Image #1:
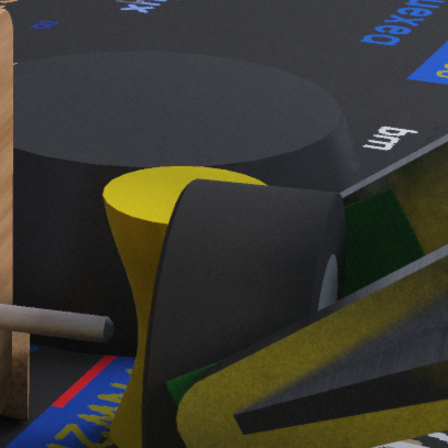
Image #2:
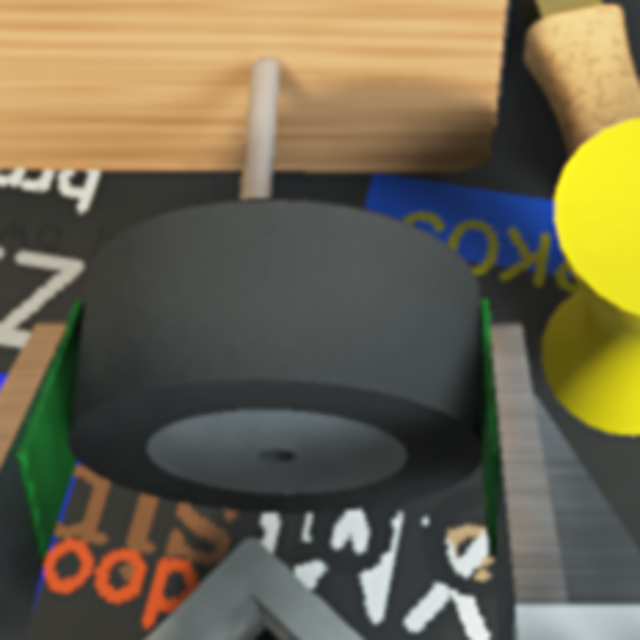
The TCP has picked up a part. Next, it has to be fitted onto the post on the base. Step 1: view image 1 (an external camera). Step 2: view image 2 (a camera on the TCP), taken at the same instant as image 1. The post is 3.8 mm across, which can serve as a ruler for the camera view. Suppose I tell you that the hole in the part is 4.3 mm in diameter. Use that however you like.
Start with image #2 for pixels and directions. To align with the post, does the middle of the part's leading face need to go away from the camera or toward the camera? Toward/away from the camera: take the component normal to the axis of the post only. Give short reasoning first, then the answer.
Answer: Image #2: leading end at [286, 289], post at [253, 220]
Image #1: leading end at [176, 339], post at [112, 330]
Let g be the gap along the axis, d the offset away from image #2's camera, and s the offset to the right in image #2
s ≈ 4.5 mm
In image #2 it looks 8.1 mm out along the axis: 0.88 g + 0.48 d - 0.01 s = 8.1
In image #1 it looks 0.2 mm across the axis (down is positive): 0.96 d - 0.3 s = 0.2
Solving: g = 8.4 mm, d = 1.6 mm
Answer: Toward
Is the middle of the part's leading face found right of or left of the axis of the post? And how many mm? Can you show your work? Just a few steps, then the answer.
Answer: Leading end at [286, 289], post at [253, 220]
Gap along the axis ≈ 8.4 mm
Pushed straight on, it lands at [290, 228]
Its miss has a component of 36.9 px right
Scale that way ≈ 8.11 px/mm
Offset = 36.9 / 8.11 = 4.5 mm
Answer: 4.5 mm right
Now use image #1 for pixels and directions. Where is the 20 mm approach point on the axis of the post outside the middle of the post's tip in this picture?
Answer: [251, 347]
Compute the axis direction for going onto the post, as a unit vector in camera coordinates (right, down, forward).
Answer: [-0.96, -0.09, 0.27]
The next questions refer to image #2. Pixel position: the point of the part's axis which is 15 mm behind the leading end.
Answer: [280, 405]
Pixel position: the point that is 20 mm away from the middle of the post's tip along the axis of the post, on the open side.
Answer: [242, 370]
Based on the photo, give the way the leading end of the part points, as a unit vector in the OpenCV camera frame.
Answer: [0.00, -0.88, 0.48]
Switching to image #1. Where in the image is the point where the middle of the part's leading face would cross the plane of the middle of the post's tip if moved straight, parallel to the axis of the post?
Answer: [119, 332]
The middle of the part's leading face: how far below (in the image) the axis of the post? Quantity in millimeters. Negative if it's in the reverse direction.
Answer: 0.2
